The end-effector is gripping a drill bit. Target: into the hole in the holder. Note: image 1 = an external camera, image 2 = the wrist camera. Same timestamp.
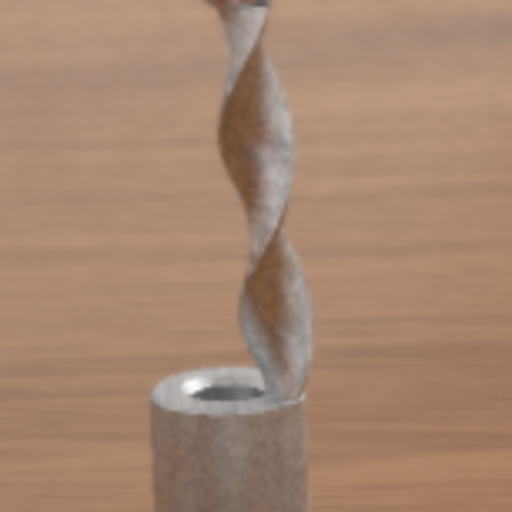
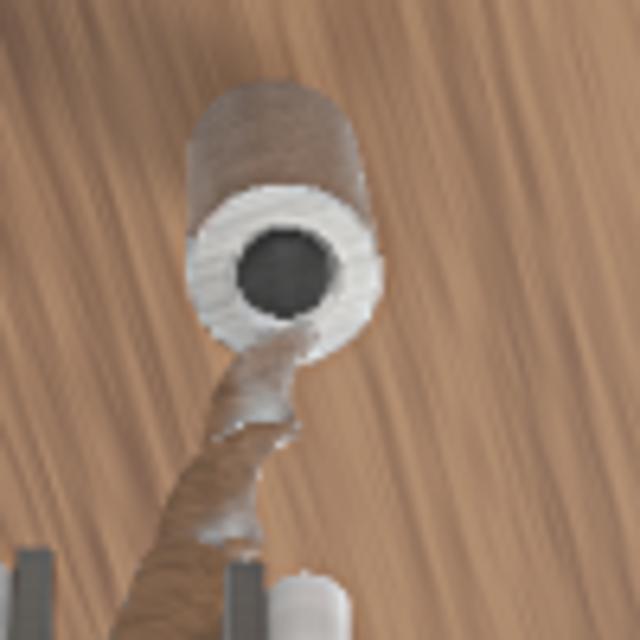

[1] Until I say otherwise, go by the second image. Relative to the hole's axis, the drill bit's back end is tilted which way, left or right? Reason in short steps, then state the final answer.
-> Leading end at [281, 350]
30 mm back along its center line: [208, 542]
If it were straight, that would be at [298, 559]
The difference has a component of 87.9 px left
At about 16.83 px/mm, that's 87.9 / 16.83 = 5.2 mm
Its back end leans asin(5.2 / 30) = 10° that way, so its leading end points right
Answer: left
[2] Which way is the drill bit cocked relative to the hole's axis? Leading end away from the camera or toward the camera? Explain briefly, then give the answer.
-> Leading end at [281, 350]
30 mm back along its center line: [208, 542]
If it were straight, that would be at [298, 559]
The difference has a component of 18.6 px toward the camera
At about 15.24 px/mm, that's 18.6 / 15.24 = 1.2 mm
Its back end leans asin(1.2 / 30) = 2° that way, so its leading end points away from the camera
Answer: away
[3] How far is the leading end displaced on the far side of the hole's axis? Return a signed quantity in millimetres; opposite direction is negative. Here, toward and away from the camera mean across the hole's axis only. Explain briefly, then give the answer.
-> The second image: leading end at [281, 350], hole at [284, 278]
The first image: leading end at [283, 385], hole at [227, 387]
Let g be the gap along the axis, d the offset away from the second image's camera, and s the offset to the right in the second image
s ≈ -0.7 mm
In the second image it looks 5.1 mm out along the axis: 0.38 g + 0.92 d = 5.1
In the first image it looks 0.1 mm out along the axis: 0.96 g - 0.07 d + 0.27 s = 0.1
Solving: g = 0.7 mm, d = 5.3 mm
Answer: +5.3
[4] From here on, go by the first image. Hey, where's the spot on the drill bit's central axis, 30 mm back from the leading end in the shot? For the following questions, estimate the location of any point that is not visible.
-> [247, 61]
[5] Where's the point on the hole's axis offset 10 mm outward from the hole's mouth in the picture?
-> [224, 278]
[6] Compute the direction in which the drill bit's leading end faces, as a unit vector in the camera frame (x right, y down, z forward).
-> [0.12, 0.93, 0.34]
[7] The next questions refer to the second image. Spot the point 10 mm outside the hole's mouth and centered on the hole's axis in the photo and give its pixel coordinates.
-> [289, 335]
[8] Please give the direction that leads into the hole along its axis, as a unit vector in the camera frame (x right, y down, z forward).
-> [0.07, -0.25, 0.97]
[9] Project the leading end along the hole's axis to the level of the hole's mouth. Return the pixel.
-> [280, 346]
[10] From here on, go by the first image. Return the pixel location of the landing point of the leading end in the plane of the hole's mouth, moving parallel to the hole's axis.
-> [283, 392]
